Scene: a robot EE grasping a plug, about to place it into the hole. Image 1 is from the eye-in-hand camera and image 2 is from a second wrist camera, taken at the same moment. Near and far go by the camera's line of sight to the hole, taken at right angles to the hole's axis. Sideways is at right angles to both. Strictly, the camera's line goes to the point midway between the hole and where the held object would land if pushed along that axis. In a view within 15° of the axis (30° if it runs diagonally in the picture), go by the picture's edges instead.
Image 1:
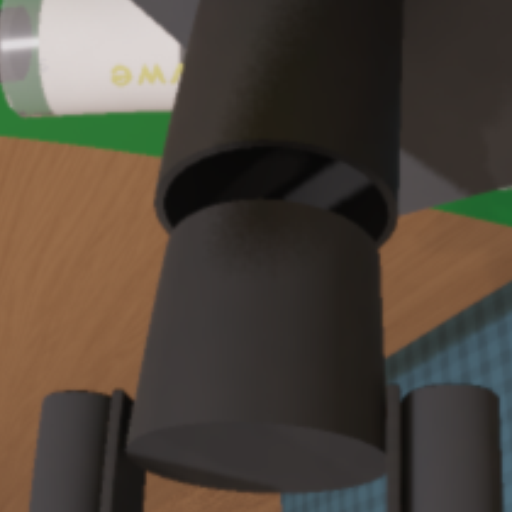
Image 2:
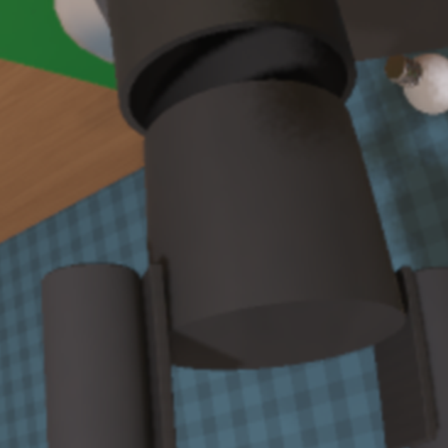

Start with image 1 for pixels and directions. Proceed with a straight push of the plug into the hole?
Yes. It's lined up and straight, so push it straight in.
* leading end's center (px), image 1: (272, 259)
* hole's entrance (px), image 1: (275, 215)
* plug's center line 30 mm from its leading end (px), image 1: (258, 460)
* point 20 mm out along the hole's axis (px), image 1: (264, 337)
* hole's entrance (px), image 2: (239, 94)
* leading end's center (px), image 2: (248, 138)
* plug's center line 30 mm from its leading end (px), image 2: (277, 337)
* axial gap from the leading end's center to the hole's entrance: 7.5 mm
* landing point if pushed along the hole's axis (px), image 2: (240, 95)
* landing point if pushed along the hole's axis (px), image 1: (277, 216)

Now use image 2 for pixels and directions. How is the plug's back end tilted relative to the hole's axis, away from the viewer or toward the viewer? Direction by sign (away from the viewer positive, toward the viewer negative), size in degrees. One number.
0
